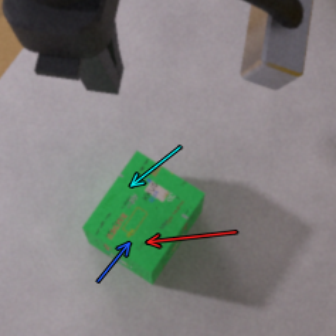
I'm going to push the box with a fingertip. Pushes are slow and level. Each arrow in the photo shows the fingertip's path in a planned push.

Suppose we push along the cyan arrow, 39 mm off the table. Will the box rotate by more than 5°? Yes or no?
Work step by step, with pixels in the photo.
The push goes from [180, 147] to [131, 185].
In the photo, it goes mostly left.
The center of mass is at [144, 219]. Projected to the push's height, it's at [144, 214].
The push's line passes above the center of mass.
Pushing left, above the center of mass, turns it counterclockwise.
Answer: Yes
